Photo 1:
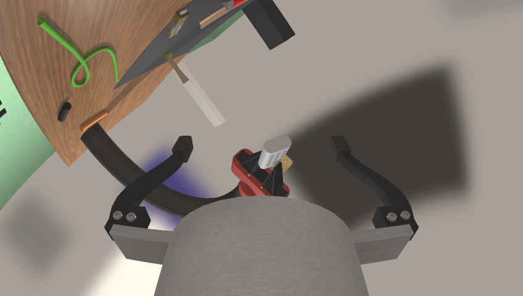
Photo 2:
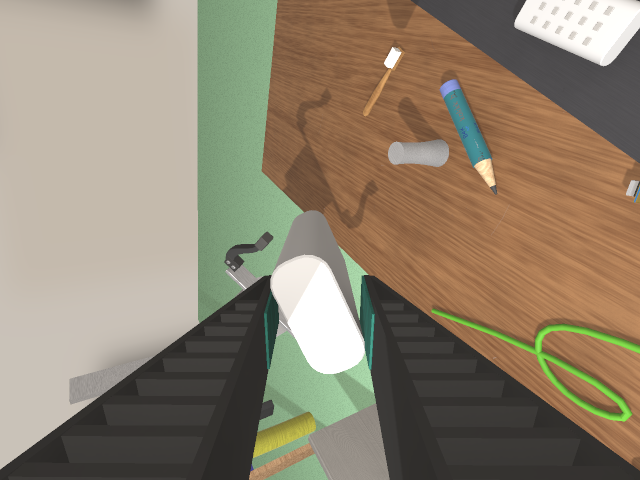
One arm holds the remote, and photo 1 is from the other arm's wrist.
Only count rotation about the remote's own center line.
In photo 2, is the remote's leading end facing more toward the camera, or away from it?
away
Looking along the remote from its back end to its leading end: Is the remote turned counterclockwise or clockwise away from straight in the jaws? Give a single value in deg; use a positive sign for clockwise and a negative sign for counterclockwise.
-24
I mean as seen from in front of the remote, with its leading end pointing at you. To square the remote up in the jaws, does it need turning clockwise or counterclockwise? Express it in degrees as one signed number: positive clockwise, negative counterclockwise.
-24
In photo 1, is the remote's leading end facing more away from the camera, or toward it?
toward
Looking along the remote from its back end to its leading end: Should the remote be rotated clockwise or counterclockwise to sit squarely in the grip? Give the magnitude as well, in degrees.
24° clockwise
